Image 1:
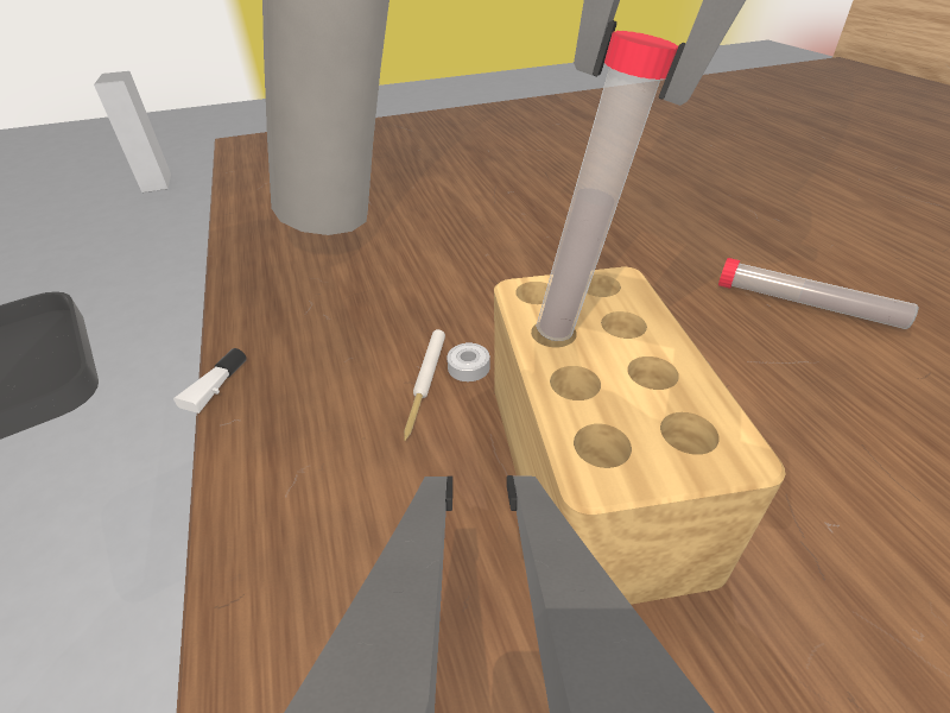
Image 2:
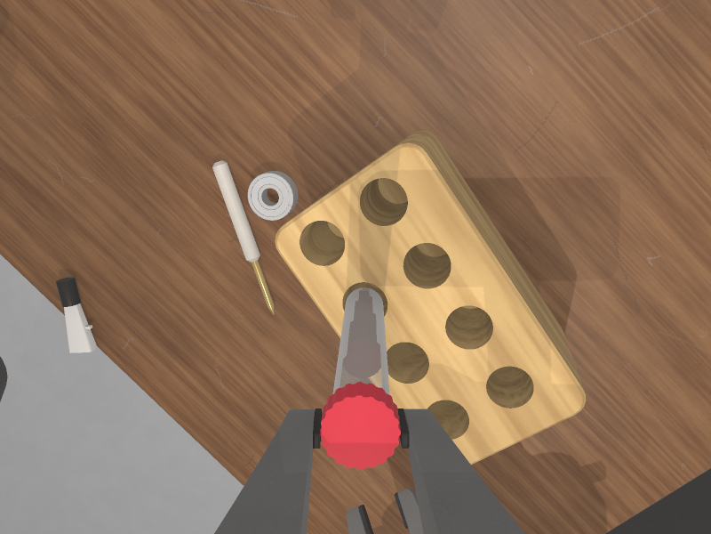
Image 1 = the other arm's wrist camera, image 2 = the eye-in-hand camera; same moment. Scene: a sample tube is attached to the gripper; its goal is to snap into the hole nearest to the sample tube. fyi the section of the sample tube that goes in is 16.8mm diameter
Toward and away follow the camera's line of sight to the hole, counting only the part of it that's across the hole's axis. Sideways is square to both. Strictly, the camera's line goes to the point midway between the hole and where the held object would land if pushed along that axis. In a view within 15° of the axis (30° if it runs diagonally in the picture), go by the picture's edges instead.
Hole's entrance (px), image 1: [553, 333]
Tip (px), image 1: [554, 330]
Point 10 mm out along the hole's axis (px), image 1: [555, 315]
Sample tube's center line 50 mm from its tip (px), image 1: [584, 232]
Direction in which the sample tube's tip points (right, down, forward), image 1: [-0.15, 0.75, 0.65]
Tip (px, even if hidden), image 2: [364, 305]
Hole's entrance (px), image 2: [364, 304]
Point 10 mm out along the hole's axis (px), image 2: [360, 312]
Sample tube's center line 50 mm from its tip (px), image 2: [363, 343]
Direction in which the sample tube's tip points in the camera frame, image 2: [0.02, -0.22, 0.98]
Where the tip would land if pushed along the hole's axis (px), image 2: [364, 304]
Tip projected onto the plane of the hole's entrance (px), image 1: [553, 333]
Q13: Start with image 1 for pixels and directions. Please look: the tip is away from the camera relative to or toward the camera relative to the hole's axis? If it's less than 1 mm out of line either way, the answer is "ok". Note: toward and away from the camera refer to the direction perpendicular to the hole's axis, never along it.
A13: ok
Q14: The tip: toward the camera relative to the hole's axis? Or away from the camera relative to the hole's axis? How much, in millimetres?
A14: 0 mm
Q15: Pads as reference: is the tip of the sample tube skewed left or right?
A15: Right
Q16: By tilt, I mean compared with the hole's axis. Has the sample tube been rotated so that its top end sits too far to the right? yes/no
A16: yes
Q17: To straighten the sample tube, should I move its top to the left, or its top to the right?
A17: Top to the left
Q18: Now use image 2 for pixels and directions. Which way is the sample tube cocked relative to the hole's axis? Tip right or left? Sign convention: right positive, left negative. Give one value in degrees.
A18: -7
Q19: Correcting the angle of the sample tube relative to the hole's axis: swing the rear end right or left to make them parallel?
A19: Left
